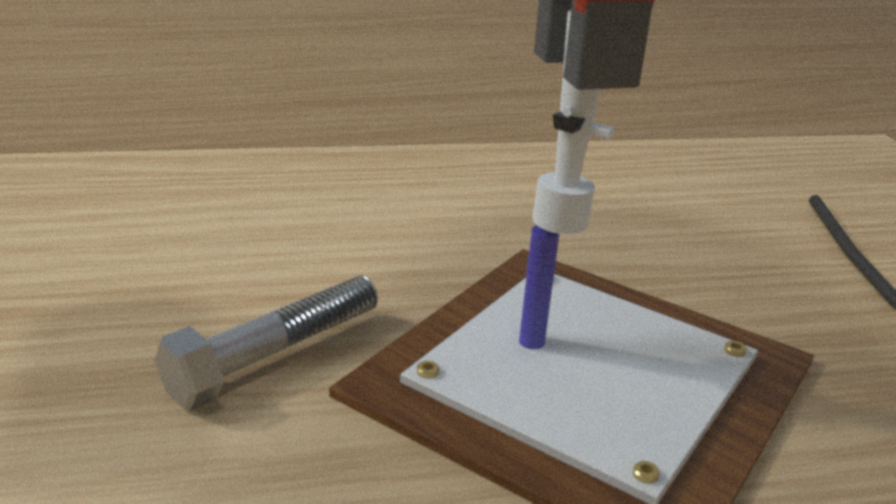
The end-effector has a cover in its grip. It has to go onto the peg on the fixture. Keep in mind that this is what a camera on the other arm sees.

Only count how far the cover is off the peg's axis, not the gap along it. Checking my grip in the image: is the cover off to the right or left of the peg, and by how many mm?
Right, 3.7 mm

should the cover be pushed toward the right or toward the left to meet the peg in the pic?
toward the left

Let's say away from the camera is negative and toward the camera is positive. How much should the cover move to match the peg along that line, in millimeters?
+1.1 mm
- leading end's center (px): (560, 222)
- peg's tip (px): (545, 230)
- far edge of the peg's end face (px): (546, 224)
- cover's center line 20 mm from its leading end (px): (570, 155)
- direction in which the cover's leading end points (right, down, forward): [-0.08, 0.89, 0.45]
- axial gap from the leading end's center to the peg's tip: 2.5 mm
